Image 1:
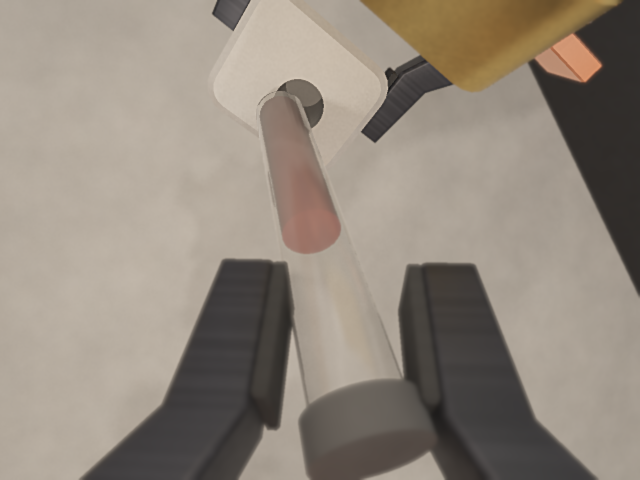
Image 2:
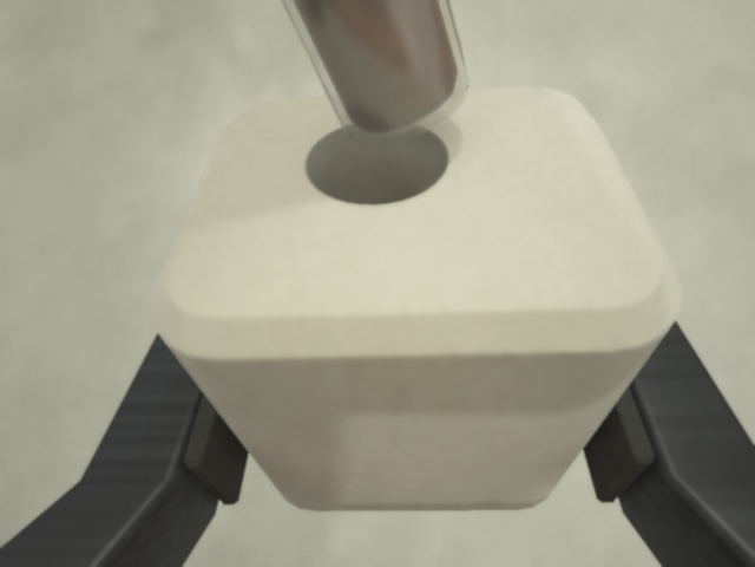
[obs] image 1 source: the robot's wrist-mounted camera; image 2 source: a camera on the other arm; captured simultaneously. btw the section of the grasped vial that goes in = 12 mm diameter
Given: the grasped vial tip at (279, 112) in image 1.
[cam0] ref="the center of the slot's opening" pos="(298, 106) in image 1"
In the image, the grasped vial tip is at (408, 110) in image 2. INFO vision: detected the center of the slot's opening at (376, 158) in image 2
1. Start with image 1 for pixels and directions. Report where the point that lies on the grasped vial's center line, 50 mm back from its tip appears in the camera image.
(318, 255)

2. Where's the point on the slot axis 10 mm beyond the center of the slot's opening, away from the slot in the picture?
(295, 114)

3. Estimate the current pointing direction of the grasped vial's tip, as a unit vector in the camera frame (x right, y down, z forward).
[-0.20, -0.69, 0.69]

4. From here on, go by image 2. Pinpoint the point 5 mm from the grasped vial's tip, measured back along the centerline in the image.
(387, 55)

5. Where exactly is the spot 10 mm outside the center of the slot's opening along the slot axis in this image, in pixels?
(367, 40)

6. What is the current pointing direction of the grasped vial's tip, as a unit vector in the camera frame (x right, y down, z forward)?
[0.38, 0.66, 0.65]

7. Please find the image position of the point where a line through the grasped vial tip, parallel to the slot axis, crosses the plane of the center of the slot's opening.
(408, 133)

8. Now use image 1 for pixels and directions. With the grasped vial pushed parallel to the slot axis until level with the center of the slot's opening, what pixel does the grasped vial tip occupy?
(280, 111)

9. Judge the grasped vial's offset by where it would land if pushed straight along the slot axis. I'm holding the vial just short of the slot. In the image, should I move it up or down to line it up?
up

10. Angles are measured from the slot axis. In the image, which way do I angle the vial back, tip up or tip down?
Tip down

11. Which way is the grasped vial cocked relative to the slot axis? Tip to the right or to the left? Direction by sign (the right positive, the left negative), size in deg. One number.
-12

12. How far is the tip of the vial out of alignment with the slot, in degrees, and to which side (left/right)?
12 degrees, left

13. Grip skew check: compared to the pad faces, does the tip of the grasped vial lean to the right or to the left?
left

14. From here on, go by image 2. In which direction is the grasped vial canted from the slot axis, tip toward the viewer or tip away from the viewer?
toward

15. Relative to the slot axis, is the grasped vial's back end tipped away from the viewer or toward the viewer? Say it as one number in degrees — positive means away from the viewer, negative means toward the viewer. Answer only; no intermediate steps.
5

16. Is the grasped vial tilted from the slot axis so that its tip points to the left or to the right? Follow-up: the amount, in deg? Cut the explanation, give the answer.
right, 19°

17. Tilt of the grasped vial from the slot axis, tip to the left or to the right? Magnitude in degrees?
right, 19°
